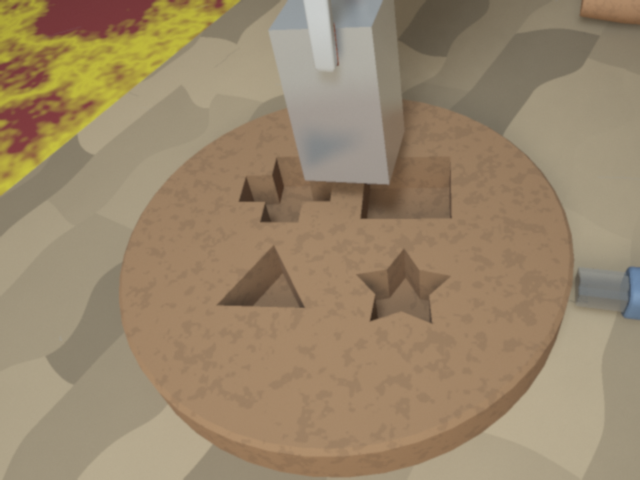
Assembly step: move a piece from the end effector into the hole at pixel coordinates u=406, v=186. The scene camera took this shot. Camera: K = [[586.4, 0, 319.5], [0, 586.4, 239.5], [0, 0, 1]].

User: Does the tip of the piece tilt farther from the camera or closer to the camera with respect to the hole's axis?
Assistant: Closer
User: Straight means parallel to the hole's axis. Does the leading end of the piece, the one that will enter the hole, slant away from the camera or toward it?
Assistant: toward
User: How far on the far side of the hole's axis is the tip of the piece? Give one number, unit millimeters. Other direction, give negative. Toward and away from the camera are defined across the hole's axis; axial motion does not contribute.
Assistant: 7.7
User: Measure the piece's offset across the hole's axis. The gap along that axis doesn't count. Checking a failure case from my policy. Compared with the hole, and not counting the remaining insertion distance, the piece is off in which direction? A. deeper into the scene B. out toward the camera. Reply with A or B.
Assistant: A
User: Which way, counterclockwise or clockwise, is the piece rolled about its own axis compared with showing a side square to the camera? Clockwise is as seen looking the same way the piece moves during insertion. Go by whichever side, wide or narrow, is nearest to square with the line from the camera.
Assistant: Clockwise
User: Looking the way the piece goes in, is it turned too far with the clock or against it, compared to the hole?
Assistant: With it
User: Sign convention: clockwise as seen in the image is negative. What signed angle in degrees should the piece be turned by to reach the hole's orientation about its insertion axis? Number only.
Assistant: 8
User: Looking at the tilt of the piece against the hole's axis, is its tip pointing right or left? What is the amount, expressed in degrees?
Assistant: Right, 2 deg
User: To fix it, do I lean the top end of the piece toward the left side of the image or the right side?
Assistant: Right side
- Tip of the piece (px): [355, 154]
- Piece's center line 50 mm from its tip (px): [336, 30]
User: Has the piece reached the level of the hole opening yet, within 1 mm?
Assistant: No
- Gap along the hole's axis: 11.7 mm
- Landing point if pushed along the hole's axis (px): [358, 177]
